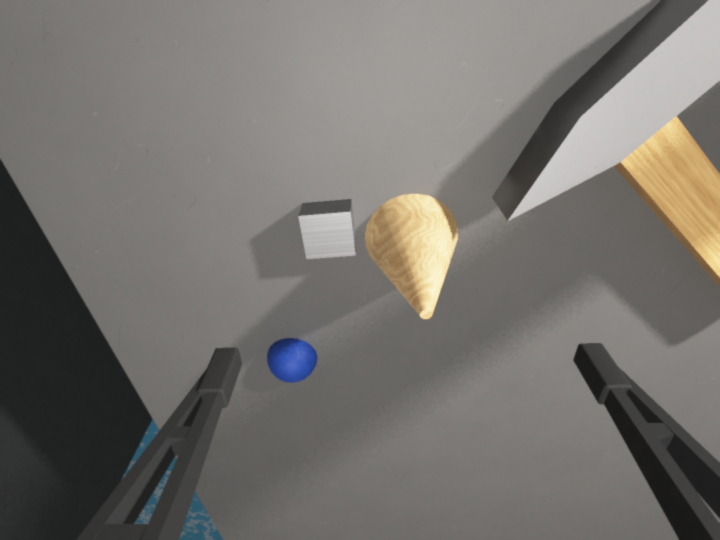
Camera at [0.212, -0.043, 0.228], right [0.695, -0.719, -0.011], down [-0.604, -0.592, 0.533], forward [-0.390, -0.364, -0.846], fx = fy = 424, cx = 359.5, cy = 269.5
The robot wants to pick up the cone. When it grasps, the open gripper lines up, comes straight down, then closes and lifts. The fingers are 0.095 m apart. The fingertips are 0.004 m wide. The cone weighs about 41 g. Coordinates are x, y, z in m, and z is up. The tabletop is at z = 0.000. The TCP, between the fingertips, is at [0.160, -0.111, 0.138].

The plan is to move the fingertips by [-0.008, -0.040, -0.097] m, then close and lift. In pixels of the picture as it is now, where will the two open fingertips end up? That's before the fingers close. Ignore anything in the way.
[339, 272] and [522, 269]

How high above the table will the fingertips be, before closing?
0.041 m

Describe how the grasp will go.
It's held firmly, and lifts cleanly.

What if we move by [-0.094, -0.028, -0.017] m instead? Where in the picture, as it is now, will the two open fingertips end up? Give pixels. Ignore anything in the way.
[176, 475] and [396, 474]

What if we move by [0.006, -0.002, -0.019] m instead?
[272, 308] and [569, 303]
